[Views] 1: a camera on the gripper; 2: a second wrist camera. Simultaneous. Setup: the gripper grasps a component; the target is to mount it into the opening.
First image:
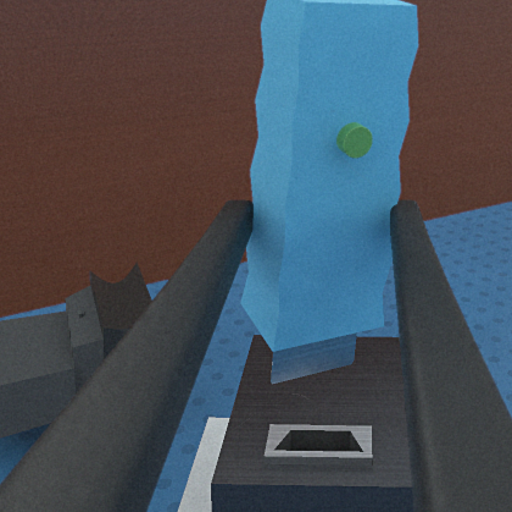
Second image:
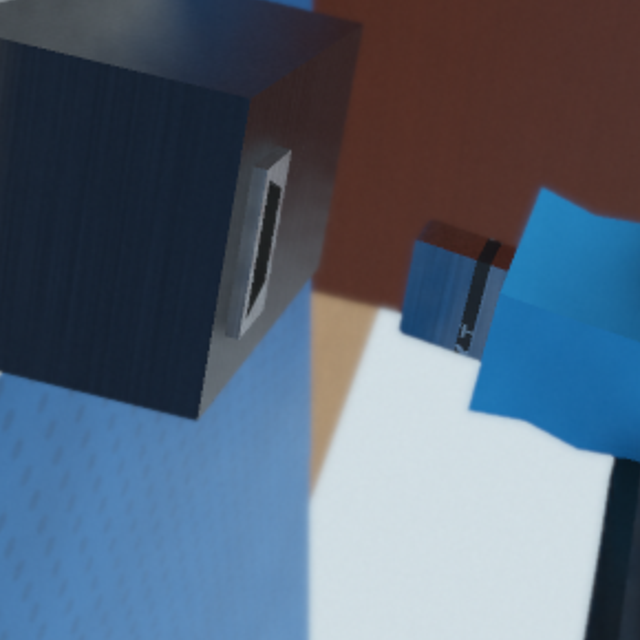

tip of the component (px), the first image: [306, 365]
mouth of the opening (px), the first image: [319, 440]
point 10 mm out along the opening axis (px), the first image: [319, 397]
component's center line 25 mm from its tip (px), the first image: [317, 253]
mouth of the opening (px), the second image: [265, 243]
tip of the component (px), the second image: [414, 269]
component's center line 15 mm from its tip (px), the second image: [531, 310]
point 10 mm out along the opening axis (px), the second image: [342, 262]
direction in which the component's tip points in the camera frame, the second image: [-0.94, -0.32, 0.05]
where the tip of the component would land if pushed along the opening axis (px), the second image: [261, 231]
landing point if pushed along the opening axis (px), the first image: [306, 450]
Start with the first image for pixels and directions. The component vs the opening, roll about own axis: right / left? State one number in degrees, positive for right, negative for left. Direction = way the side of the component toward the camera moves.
29
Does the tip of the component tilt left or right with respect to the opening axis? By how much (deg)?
5° left
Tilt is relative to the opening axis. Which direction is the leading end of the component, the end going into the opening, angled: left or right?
left
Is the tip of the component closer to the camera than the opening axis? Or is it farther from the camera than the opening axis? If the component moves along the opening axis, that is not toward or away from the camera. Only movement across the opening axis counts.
closer
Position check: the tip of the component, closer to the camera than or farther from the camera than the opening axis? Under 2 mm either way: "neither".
closer
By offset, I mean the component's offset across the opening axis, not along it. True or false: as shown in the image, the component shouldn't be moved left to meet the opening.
True
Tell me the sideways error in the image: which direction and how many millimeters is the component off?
Left, 2.8 mm
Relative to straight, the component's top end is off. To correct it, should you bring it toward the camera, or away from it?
away
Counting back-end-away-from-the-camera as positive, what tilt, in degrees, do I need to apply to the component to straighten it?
3 degrees
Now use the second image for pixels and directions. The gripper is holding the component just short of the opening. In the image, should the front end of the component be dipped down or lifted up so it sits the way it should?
down
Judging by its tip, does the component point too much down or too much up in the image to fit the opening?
up
